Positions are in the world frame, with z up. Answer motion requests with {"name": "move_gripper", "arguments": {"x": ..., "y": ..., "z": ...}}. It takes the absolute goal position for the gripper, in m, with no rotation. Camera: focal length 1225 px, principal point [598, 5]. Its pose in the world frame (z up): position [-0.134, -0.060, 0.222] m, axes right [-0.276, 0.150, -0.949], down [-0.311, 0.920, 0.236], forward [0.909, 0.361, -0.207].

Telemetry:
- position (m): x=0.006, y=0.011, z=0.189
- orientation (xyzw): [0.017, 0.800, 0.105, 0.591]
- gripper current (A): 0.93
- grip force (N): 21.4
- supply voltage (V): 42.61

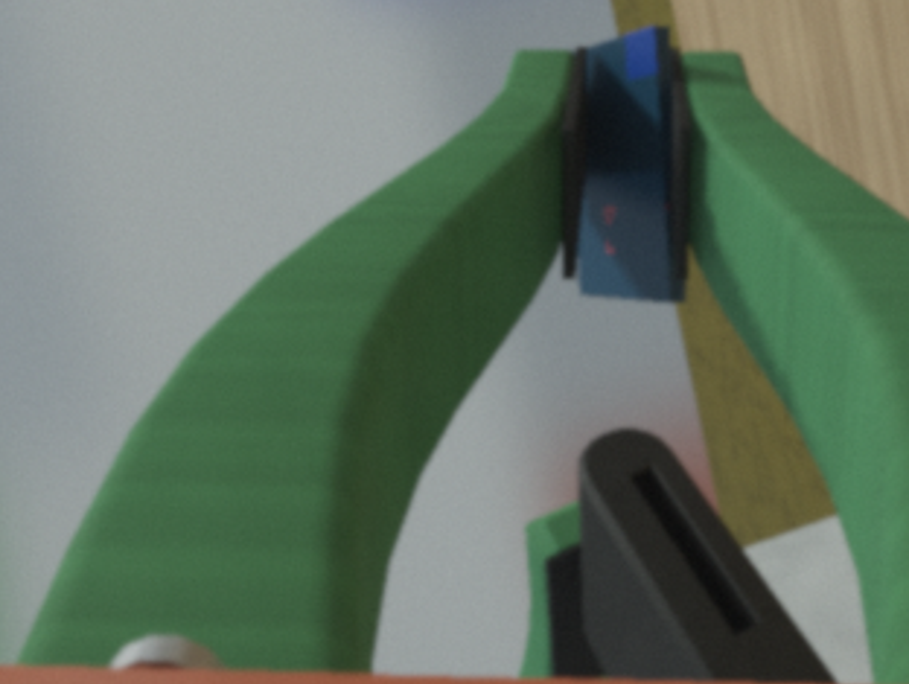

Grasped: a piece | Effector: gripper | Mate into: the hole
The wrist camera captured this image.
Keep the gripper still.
{"name": "move_gripper", "arguments": {"x": 0.006, "y": 0.011, "z": 0.189}}
